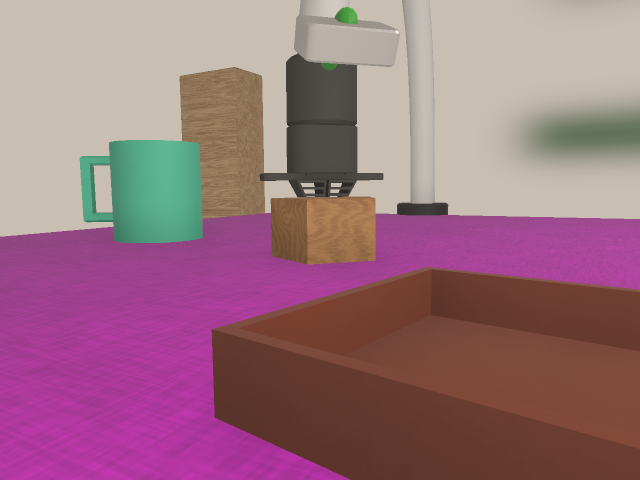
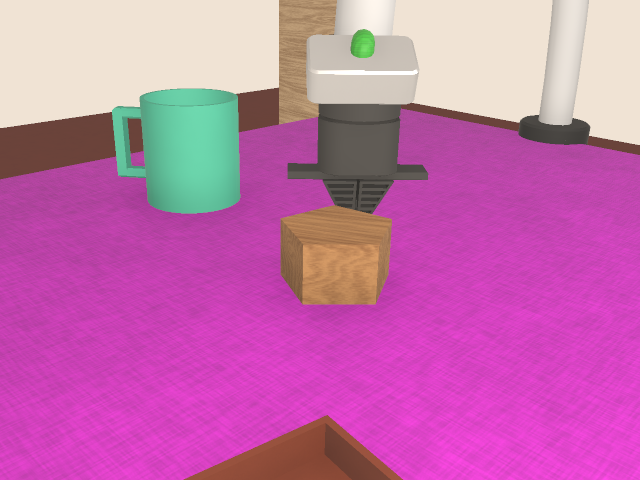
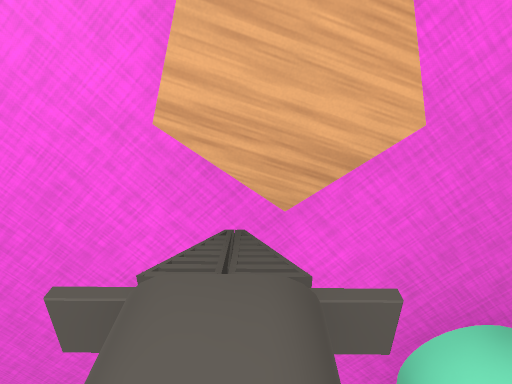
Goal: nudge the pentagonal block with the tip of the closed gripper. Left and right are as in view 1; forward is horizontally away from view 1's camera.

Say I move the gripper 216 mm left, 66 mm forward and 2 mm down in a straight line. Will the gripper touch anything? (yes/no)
yes
